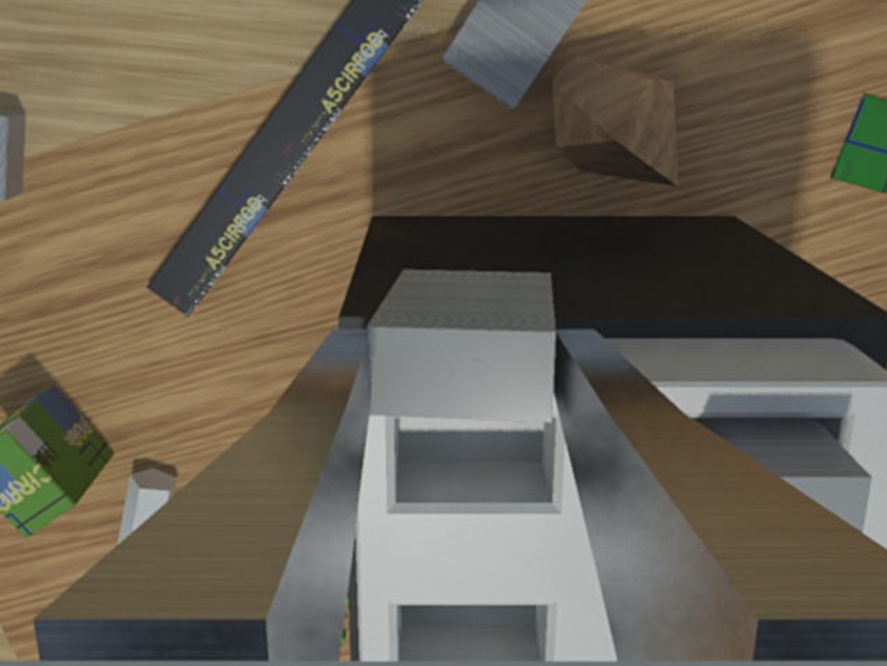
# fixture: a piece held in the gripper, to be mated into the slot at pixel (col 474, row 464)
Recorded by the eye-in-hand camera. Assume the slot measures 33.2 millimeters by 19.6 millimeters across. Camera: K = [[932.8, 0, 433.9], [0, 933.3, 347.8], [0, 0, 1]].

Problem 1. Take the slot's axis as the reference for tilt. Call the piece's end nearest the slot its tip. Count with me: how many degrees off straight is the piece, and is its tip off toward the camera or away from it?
3 degrees, away from the camera.

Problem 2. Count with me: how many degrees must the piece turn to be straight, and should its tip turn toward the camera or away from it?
3 degrees, toward the camera.

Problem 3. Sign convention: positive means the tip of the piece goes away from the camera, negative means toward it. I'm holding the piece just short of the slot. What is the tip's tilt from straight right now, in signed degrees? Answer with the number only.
3

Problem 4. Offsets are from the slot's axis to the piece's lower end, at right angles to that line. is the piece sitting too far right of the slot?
yes

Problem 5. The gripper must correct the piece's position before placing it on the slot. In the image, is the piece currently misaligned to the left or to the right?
To the right

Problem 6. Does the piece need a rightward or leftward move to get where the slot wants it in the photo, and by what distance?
Leftward, 4 mm

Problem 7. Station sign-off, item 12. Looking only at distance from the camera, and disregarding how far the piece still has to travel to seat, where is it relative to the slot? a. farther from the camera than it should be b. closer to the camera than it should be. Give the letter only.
b

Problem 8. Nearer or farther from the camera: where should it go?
farther

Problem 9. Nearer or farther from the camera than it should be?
nearer

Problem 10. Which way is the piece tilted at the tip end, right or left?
Right
